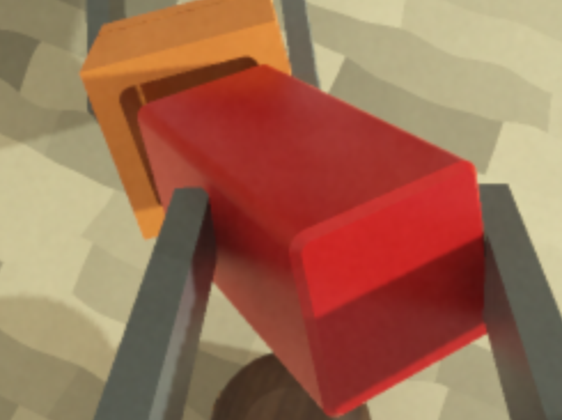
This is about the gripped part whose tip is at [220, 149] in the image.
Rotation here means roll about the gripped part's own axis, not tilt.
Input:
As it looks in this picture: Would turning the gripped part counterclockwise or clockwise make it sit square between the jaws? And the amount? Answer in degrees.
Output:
10.3° clockwise
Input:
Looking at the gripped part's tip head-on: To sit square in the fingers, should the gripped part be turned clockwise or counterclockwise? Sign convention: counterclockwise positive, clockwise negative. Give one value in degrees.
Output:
+10.3
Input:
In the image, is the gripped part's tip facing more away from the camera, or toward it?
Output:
Away
